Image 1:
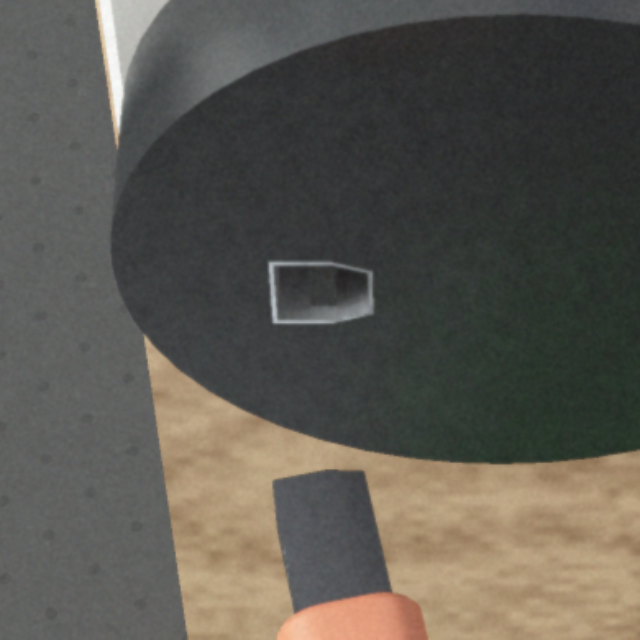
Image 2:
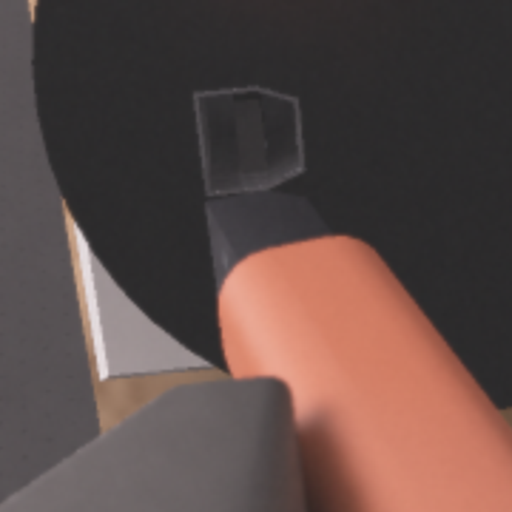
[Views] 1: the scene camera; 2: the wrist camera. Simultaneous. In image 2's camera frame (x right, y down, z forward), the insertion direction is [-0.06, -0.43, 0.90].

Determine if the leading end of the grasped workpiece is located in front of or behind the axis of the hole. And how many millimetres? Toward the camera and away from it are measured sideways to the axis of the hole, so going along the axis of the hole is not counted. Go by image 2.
behind, 1 mm
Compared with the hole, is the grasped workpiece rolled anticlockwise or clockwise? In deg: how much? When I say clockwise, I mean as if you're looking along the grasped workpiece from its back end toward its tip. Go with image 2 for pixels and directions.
anticlockwise, 1°
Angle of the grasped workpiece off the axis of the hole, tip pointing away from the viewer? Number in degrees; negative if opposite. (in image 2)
1
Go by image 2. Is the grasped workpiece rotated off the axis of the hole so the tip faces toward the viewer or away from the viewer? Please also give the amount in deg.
away, 1°
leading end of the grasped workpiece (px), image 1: (319, 495)
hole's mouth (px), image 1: (321, 292)
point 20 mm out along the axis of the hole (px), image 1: (316, 504)
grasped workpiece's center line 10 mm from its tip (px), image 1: (343, 605)
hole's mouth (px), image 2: (250, 140)
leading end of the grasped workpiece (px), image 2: (260, 241)
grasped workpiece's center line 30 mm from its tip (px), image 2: (386, 445)
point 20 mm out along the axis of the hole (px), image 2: (257, 241)
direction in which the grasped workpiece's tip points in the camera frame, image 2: [-0.26, -0.39, 0.88]
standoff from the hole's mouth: 19 mm
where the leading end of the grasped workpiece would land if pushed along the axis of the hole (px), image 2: (254, 146)
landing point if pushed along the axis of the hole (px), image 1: (324, 296)
